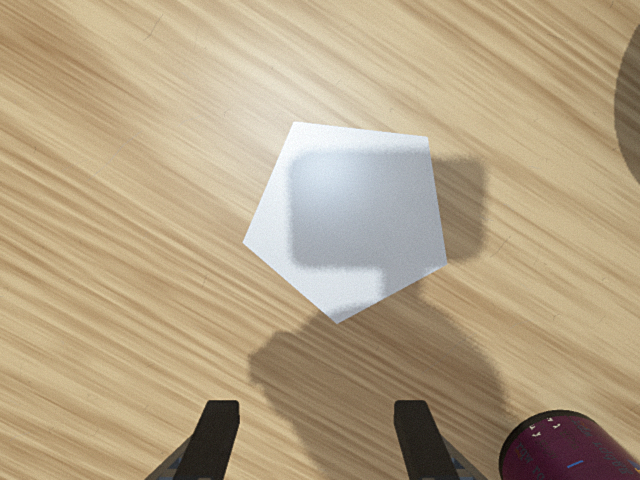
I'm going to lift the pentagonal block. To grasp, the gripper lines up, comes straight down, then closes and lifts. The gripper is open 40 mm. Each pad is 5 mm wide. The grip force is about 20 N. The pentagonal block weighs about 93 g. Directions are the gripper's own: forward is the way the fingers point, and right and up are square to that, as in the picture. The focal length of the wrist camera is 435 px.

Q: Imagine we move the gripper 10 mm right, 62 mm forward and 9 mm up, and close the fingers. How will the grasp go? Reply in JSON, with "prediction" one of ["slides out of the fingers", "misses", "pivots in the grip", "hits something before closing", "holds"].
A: {"prediction": "slides out of the fingers"}

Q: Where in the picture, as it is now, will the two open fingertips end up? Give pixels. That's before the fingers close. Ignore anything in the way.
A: (291, 299) and (391, 299)

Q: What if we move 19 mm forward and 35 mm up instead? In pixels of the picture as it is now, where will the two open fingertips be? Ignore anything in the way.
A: (248, 264) and (386, 265)

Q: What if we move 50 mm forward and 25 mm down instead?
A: (264, 396) and (368, 397)

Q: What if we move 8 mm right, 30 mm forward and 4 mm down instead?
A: (279, 370) and (400, 370)

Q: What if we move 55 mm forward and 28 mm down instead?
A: (266, 395) and (367, 395)
